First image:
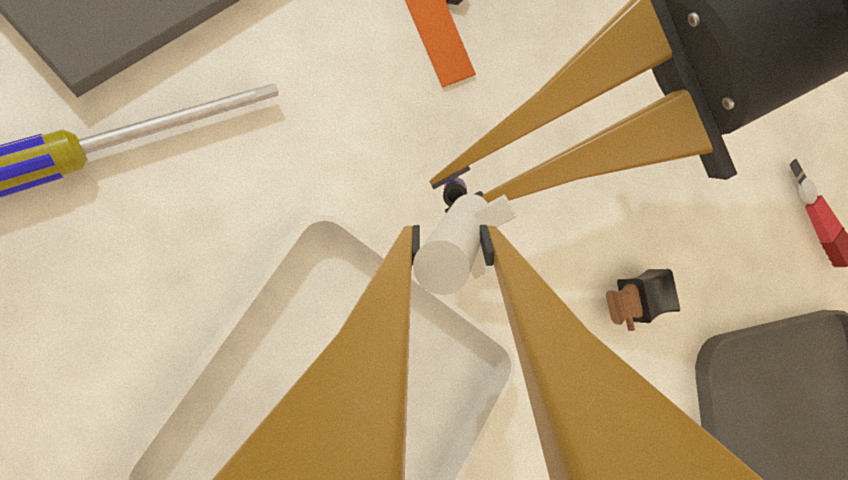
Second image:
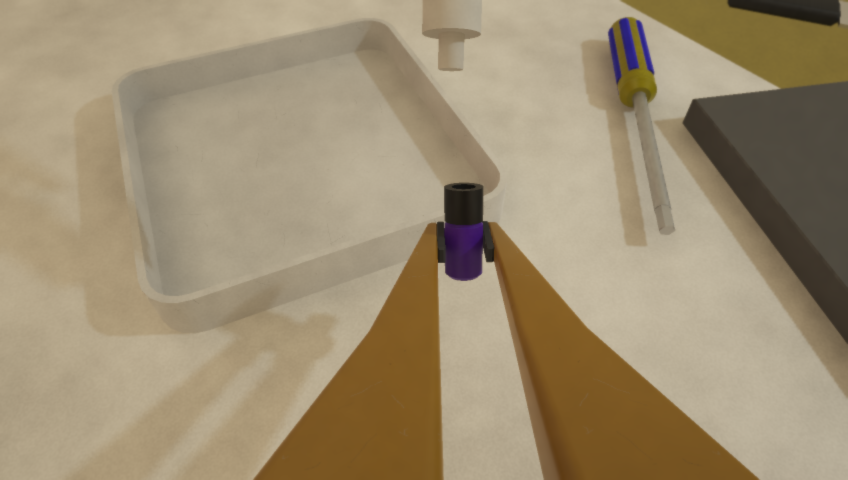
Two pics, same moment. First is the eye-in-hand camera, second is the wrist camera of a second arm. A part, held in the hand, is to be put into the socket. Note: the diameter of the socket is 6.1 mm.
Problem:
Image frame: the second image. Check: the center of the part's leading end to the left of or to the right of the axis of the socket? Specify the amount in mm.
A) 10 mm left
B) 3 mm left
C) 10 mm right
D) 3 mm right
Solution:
B
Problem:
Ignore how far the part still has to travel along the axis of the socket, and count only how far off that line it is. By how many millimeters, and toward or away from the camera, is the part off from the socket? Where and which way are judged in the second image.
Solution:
6 mm toward the camera.
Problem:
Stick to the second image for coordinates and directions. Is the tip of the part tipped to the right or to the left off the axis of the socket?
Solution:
left
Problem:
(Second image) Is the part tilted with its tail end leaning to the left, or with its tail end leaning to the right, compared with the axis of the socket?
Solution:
right
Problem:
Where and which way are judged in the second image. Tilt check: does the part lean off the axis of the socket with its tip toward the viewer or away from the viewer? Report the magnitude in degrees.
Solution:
8.2° toward
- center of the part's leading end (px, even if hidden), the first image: (473, 209)
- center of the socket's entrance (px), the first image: (455, 196)
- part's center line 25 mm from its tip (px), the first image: (464, 225)
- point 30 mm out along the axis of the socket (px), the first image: (455, 208)
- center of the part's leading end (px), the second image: (450, 69)
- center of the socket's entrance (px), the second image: (463, 186)
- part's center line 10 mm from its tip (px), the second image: (451, 23)
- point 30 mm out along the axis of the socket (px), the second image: (464, 61)
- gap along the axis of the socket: 28 mm
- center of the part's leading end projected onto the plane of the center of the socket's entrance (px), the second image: (451, 191)
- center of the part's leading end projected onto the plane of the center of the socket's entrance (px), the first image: (471, 197)
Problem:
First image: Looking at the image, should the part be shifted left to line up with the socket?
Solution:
Yes
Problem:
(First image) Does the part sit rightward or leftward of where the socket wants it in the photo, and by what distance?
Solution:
Rightward, 6 mm
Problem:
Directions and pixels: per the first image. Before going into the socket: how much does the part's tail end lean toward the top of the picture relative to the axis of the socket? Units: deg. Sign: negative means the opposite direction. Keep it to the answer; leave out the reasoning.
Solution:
-2.0
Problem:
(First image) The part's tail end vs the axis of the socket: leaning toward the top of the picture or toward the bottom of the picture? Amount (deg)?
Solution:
2.0° down
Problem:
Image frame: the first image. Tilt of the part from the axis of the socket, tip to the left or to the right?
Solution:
right
